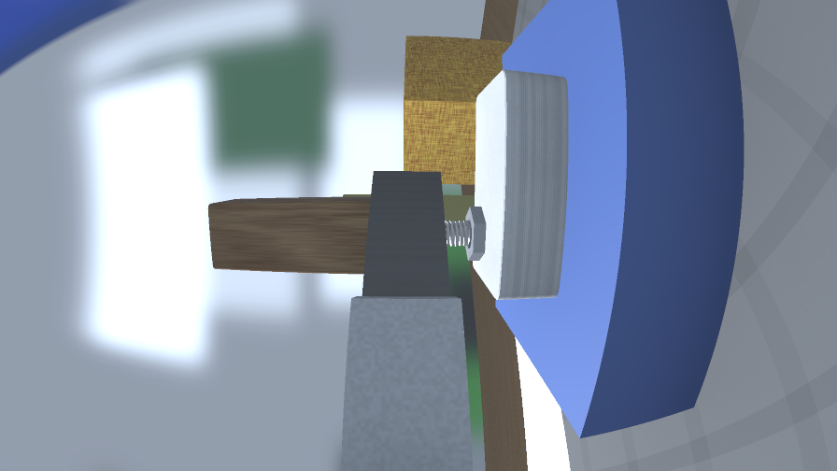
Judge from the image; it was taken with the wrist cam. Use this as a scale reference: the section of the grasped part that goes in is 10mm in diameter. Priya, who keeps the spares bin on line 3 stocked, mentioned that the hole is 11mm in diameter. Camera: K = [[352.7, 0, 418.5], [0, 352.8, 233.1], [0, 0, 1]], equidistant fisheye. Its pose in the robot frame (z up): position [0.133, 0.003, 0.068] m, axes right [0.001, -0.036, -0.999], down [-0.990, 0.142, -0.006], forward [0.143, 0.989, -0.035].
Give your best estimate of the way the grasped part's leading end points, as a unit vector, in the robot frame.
[0.00, 0.00, -1.00]

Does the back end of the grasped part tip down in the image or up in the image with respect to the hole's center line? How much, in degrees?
0°

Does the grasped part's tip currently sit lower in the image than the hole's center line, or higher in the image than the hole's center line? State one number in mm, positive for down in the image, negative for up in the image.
-0.1

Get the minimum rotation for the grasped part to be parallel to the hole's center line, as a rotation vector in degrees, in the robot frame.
[0, 0, 0]

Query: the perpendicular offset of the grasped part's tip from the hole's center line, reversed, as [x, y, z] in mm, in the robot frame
[-0.1, 0.4, 0.0]
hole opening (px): (469, 233)
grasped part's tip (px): (468, 233)
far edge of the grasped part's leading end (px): (466, 233)
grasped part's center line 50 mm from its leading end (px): (333, 232)
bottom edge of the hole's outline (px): (468, 248)
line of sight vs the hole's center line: 80°
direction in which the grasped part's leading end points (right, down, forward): [1.00, 0.01, 0.04]

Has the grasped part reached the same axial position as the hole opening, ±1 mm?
yes
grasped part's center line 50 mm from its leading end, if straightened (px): (333, 232)
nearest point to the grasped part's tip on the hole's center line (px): (468, 233)
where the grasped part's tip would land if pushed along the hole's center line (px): (469, 233)
